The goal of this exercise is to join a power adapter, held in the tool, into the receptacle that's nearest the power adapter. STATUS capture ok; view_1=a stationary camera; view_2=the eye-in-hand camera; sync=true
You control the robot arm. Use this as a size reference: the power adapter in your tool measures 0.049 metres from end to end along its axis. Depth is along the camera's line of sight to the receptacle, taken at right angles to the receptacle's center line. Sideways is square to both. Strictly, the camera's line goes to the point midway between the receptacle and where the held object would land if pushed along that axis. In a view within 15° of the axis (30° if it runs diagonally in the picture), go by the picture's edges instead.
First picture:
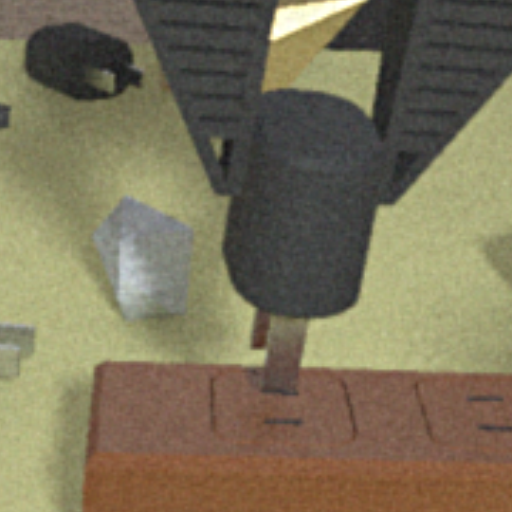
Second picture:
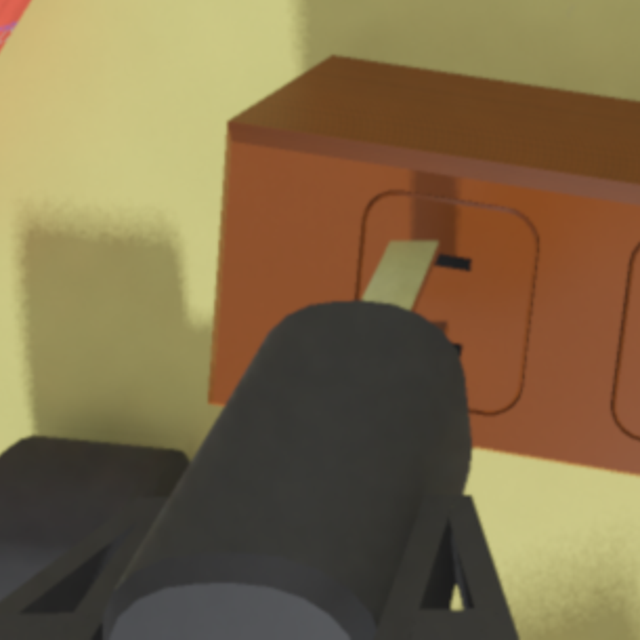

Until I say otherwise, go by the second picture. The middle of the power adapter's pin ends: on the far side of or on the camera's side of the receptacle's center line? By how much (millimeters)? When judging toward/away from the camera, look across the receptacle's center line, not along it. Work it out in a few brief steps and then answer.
The second picture: leading end at (421, 284), receptacle at (442, 304)
The first picture: leading end at (271, 368), receptacle at (281, 406)
Let g be the gap along the axis, d the offset away from the second picture's camera, and s the offset to the right in the second picture
s ≈ -3.9 mm
In the second picture it looks -0.7 mm out along the axis: 0.58 g + 0.81 d + 0.02 s = -0.7
In the first picture it looks 6.7 mm out along the axis: 0.92 g - 0.38 d - 0.14 s = 6.7
Solving: g = 4.9 mm, d = -4.3 mm
Answer: Camera's side, 4.3 mm
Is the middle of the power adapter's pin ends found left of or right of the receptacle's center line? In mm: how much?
Left, 3.9 mm
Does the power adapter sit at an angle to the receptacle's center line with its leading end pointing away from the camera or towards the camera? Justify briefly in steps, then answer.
If it were straight, the power adapter would be seen about 36° from end-on
It's seen about 43° from end-on
Its tail end leans 43 - 36 = 7° away from the camera, so its leading end points towards the camera
Answer: Towards
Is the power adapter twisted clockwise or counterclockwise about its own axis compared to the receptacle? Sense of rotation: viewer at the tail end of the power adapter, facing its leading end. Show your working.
Across its leading end, its midline runs from (397, 284) to (444, 284)
Matched to the receptacle, that would run from (397, 281) to (445, 286)
So it's rolled about 8° counterclockwise
Answer: Counterclockwise
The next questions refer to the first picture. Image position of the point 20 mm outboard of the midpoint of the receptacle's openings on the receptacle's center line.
(288, 300)
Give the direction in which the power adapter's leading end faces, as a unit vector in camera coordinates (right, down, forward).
[-0.16, 0.89, 0.42]
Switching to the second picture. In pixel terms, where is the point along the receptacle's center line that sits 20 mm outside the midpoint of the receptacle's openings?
(383, 401)
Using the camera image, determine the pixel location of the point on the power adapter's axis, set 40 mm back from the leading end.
(290, 598)
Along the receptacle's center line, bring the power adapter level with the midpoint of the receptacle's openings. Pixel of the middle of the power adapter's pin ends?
(434, 264)
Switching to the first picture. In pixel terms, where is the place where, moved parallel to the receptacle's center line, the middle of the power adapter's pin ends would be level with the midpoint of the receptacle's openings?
(270, 393)
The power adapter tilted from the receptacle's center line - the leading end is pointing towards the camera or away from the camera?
Away
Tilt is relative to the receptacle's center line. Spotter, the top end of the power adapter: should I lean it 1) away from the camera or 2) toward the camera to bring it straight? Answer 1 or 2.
1
